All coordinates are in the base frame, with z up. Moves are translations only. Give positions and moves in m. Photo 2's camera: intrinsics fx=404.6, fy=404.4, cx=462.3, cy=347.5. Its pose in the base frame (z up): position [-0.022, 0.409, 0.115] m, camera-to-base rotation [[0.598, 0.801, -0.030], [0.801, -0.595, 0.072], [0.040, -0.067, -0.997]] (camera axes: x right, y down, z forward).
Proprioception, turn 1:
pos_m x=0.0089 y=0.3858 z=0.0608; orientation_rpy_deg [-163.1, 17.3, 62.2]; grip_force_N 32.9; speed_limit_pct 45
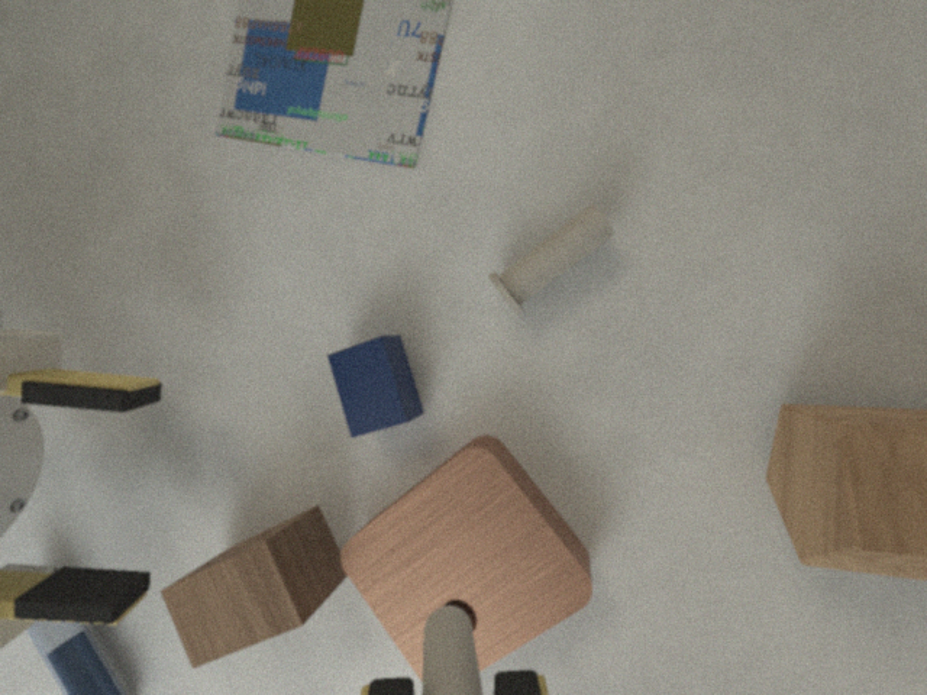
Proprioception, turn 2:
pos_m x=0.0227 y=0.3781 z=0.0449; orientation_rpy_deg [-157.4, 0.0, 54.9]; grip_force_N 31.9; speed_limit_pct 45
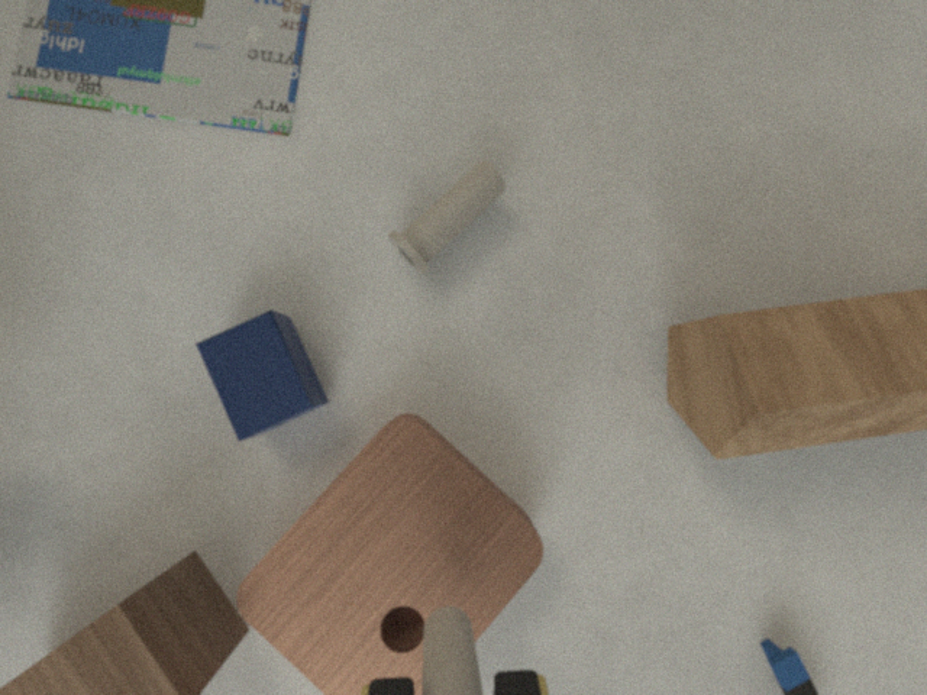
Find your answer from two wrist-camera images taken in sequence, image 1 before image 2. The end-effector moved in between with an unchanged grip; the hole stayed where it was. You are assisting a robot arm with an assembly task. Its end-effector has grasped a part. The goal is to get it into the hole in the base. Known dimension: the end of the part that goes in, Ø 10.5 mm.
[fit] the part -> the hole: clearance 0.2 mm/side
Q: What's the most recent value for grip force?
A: 31.9 N

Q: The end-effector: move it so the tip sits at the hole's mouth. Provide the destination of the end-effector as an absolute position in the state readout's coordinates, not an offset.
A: x=0.0213 y=0.3656 z=0.0333
